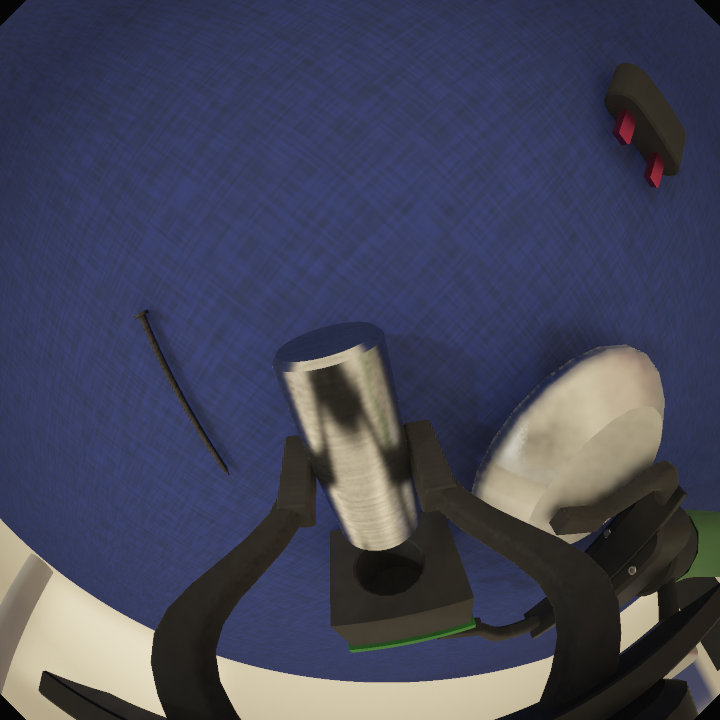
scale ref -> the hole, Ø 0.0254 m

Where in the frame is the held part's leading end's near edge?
(390, 546)

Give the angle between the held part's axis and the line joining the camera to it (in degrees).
39°

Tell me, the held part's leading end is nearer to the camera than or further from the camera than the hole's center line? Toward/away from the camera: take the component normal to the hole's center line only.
Further

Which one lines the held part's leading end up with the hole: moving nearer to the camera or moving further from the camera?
Nearer

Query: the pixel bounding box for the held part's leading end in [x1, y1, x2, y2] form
[346, 494, 415, 549]

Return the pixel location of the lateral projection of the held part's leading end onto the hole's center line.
(374, 525)

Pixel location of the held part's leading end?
(380, 520)

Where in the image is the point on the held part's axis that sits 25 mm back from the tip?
(362, 463)

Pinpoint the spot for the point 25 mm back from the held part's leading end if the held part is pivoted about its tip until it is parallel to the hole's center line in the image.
(362, 463)

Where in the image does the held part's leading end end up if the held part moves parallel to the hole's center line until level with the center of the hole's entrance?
(394, 560)

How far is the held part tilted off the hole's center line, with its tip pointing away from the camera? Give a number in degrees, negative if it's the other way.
0

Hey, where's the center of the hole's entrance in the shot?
(388, 564)

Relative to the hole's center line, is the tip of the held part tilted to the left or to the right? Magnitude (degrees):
0°

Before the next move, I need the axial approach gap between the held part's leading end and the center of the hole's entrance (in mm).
26.5 mm

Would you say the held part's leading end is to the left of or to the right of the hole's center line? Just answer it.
Right

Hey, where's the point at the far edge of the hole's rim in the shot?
(380, 539)

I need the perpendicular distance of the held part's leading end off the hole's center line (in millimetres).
2.6 mm
